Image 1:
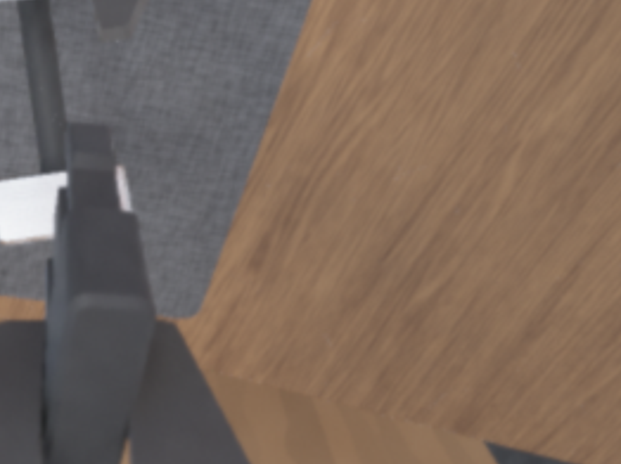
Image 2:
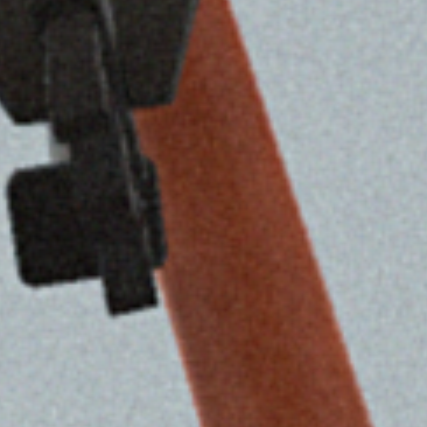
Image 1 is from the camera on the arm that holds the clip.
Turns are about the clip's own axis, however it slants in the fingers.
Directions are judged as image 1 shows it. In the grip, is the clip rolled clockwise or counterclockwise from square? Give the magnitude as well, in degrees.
Clockwise, 8°
